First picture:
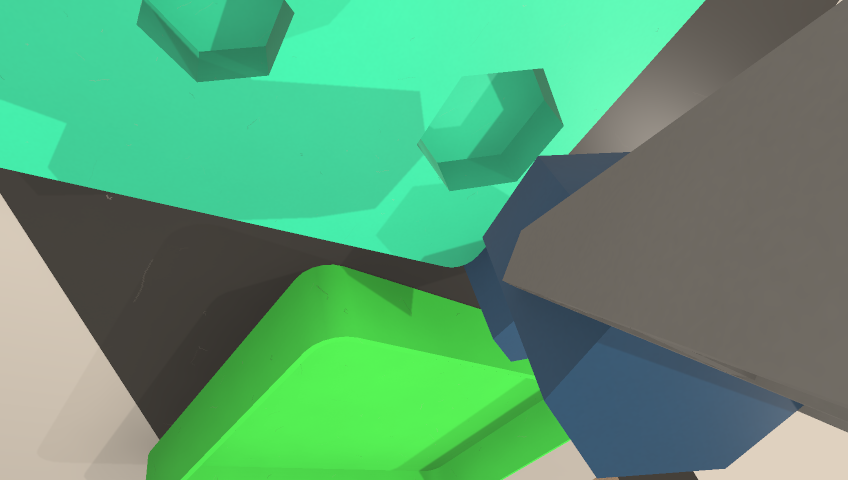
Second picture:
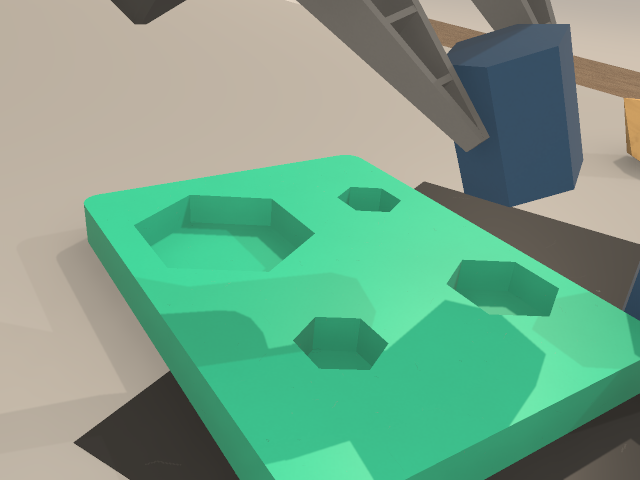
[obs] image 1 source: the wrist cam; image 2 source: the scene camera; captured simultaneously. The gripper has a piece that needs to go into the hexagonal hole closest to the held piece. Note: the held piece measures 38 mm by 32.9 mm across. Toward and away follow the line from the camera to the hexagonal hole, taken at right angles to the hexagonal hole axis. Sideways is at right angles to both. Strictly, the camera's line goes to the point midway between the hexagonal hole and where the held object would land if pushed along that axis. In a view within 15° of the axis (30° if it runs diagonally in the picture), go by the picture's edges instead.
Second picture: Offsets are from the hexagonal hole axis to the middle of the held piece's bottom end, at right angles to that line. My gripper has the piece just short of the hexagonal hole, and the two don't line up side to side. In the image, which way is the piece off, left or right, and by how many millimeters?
Left, 2 mm
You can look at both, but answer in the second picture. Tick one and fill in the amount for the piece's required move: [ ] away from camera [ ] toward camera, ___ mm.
Toward camera, 4 mm
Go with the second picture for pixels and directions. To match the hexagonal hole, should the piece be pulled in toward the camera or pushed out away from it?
Pulled in
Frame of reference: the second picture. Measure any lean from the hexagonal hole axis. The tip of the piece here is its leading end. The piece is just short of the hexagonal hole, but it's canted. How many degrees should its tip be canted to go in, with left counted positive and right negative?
+19°
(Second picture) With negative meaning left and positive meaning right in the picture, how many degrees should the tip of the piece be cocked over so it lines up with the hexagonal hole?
-19°
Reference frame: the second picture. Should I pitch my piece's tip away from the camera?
No.
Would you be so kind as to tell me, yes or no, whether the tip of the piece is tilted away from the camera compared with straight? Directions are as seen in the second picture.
Yes
